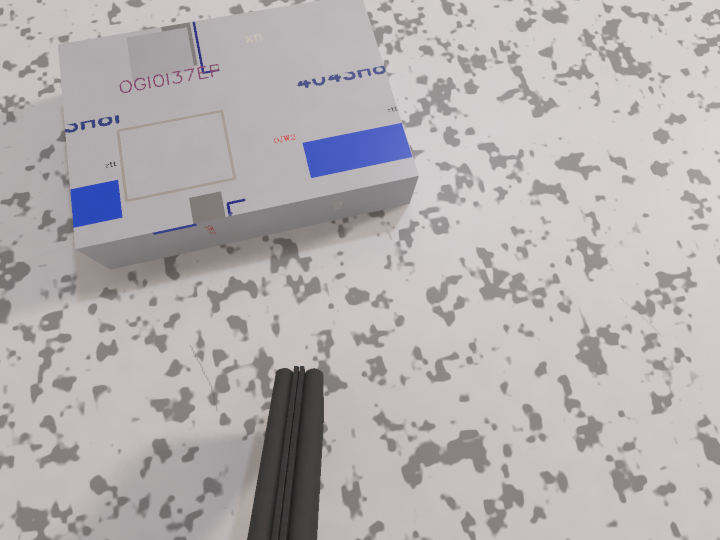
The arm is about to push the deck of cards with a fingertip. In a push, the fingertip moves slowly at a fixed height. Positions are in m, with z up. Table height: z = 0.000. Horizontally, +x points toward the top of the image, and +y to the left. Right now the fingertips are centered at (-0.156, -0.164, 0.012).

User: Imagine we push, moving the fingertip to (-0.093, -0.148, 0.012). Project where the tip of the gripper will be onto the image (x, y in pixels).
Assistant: (250, 155)

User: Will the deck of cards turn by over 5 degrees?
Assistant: No.
